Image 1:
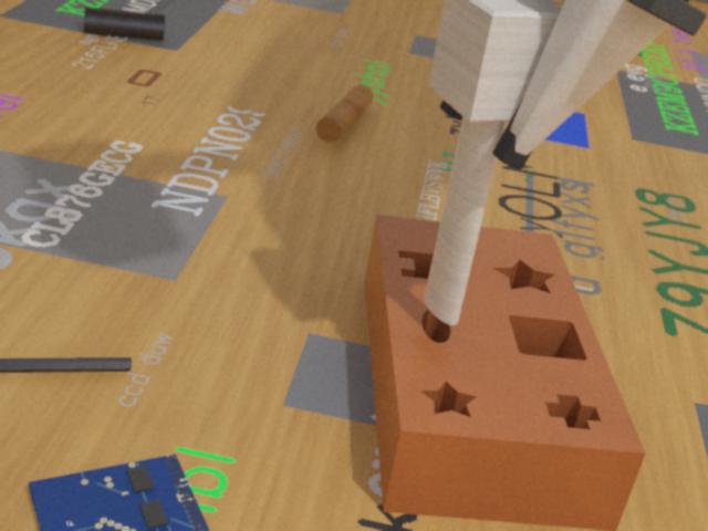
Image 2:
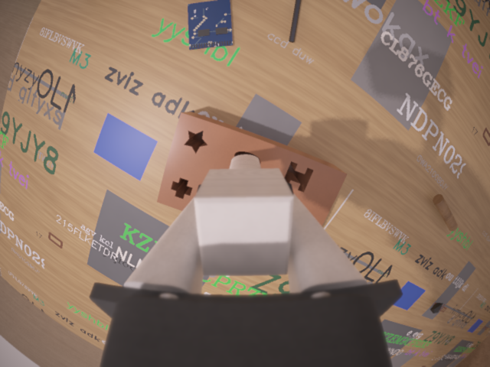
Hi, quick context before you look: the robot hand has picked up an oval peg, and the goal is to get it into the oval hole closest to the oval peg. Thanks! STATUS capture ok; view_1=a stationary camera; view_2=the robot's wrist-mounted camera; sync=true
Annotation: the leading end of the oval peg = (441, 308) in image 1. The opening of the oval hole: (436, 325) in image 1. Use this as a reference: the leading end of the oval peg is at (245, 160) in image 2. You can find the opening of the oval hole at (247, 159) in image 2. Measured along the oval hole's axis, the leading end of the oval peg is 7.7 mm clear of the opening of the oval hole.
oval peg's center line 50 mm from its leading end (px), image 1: (473, 165)
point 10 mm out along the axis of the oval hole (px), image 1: (441, 299)
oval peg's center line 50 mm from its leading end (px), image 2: (245, 184)
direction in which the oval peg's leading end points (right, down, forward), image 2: [0.00, -0.31, 0.95]
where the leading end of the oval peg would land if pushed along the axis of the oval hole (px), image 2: (245, 158)
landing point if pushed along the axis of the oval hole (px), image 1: (436, 329)
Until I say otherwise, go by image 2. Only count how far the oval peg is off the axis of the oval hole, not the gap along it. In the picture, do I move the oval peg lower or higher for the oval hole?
Move it lower in the picture.
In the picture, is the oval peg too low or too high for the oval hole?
It's too high in the picture.
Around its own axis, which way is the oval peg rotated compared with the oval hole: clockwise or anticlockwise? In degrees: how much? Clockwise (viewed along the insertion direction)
anticlockwise, 21°
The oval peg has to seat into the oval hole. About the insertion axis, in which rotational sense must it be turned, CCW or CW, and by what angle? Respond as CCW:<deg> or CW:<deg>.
CW:21
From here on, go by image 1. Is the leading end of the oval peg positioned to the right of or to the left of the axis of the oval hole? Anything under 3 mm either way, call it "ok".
ok
